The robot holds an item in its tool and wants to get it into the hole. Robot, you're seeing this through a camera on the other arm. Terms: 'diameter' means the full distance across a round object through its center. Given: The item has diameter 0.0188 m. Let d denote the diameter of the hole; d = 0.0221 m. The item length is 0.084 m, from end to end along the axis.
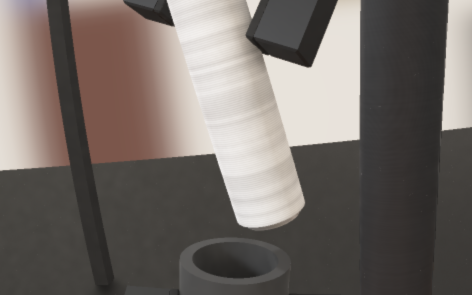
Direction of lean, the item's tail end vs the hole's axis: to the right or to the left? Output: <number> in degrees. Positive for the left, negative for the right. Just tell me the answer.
19
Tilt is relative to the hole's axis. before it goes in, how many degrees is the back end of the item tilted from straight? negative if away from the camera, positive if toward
+3°
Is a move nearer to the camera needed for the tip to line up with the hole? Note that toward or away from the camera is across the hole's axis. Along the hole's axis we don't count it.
Yes
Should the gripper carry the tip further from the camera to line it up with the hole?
No
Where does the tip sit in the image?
(272, 217)
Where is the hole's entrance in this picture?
(235, 258)
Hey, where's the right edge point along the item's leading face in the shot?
(299, 210)
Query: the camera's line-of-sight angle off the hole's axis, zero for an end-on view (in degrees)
65 deg
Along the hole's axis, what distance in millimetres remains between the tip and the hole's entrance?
8 mm
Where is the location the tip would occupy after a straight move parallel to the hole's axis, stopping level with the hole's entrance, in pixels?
(271, 245)
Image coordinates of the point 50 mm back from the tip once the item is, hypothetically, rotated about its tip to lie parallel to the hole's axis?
(282, 27)
